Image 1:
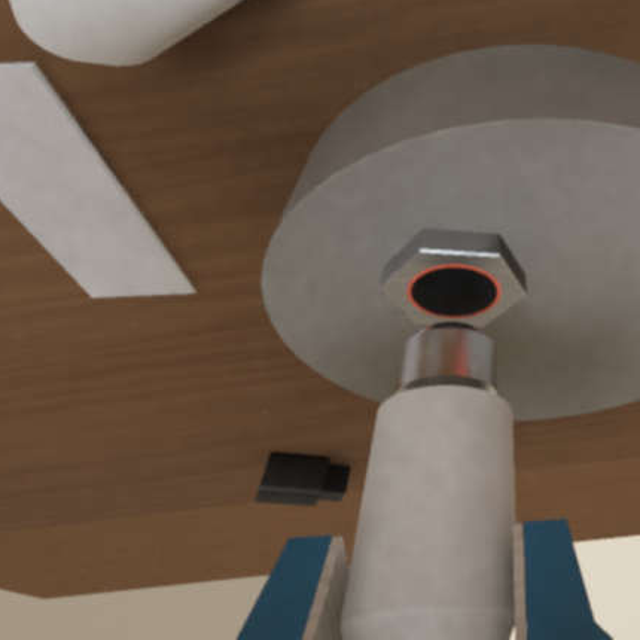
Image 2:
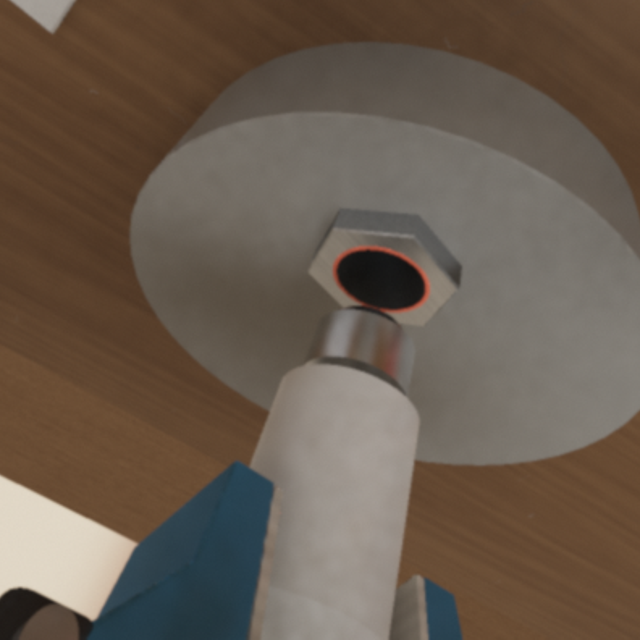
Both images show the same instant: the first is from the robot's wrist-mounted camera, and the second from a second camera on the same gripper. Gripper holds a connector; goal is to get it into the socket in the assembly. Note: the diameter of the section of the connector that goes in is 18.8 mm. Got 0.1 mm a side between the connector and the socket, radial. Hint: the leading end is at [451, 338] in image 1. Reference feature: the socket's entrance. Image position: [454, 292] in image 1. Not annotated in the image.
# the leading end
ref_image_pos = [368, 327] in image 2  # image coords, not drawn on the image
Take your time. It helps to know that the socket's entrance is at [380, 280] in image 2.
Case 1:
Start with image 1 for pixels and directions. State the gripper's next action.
It's lined up and straight, so guide it straight in.
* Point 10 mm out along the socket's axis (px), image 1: [451, 337]
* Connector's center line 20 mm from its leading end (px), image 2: [338, 447]
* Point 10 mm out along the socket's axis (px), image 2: [368, 326]
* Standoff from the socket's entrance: 10 mm
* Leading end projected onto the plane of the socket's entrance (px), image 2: [380, 280]
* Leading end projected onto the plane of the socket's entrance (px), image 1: [454, 292]
